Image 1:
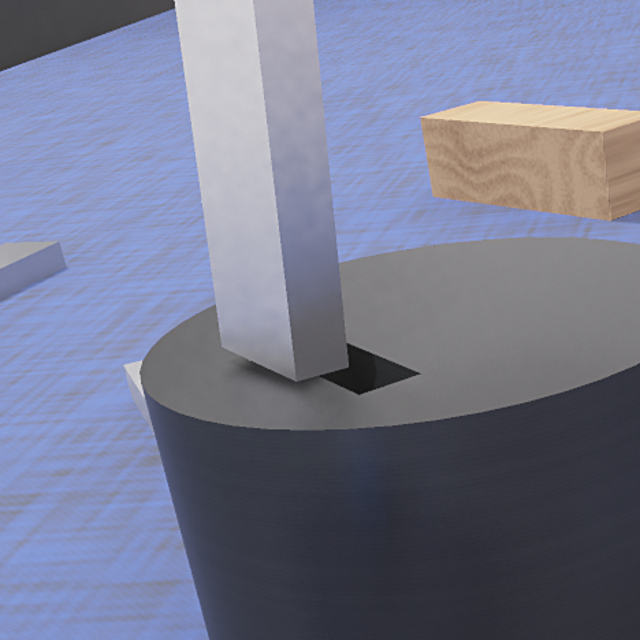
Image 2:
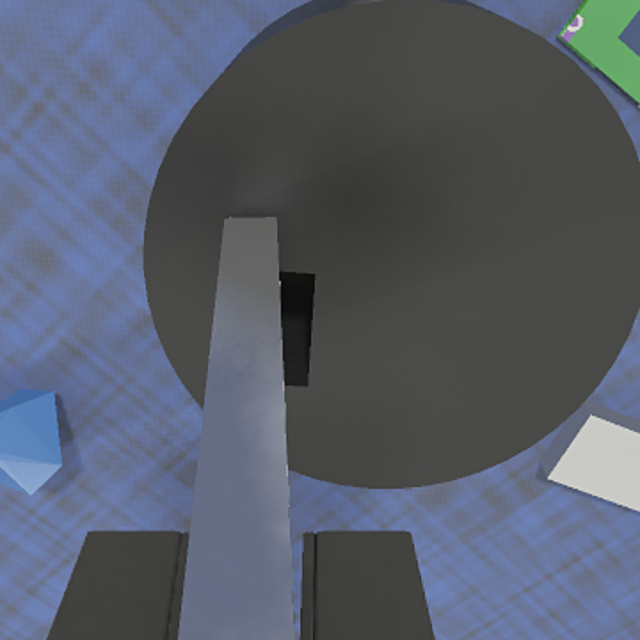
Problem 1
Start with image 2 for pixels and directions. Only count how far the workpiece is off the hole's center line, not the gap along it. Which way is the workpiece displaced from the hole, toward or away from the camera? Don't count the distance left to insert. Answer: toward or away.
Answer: toward

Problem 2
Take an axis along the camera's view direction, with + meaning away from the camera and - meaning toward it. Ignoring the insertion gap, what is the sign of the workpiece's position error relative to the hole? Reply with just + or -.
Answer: -

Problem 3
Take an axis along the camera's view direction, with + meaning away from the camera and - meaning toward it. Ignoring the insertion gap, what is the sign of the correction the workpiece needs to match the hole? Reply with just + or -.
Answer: +

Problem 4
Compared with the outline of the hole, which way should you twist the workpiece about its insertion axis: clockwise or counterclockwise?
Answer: Twist it clockwise.

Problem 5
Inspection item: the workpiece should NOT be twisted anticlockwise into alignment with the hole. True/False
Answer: True

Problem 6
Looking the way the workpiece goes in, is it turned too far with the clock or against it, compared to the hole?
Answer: Against it

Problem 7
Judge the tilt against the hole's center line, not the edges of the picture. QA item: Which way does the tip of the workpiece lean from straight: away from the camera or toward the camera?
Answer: The tip leans 2° toward the camera.

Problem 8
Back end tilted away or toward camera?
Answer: away

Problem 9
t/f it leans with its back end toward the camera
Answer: false

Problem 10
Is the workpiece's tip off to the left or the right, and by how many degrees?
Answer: The left, 5°

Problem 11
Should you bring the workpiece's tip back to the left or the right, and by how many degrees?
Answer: The right, 5°

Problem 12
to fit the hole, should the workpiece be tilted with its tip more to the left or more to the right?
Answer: right

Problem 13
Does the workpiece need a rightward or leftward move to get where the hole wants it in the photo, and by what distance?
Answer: Rightward, 6.7 mm
